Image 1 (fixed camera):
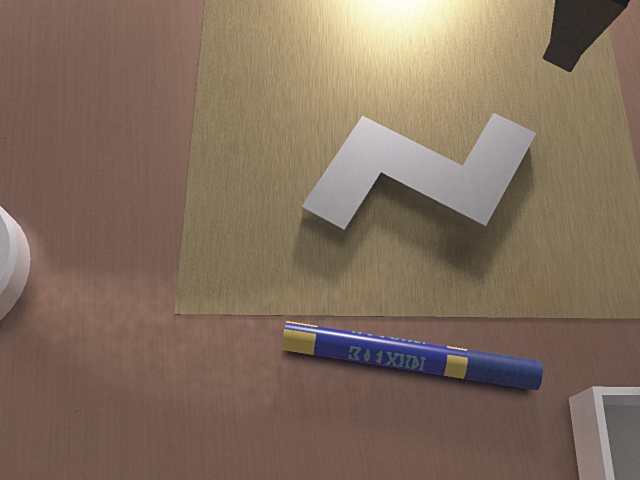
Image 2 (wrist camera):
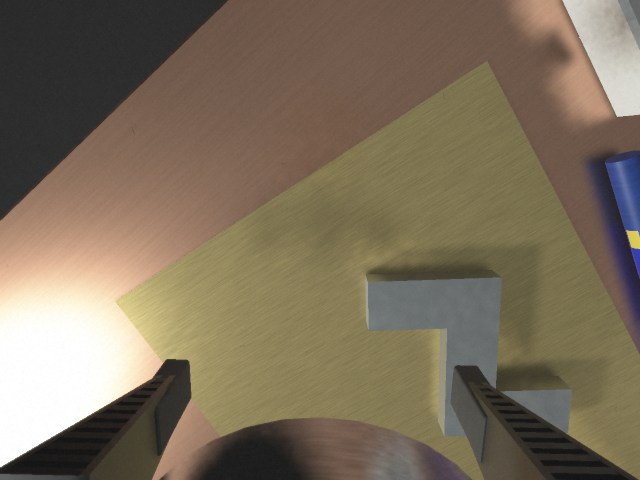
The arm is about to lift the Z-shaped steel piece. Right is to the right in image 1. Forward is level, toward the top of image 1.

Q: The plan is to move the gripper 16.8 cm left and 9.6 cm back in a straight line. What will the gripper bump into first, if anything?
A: Nothing
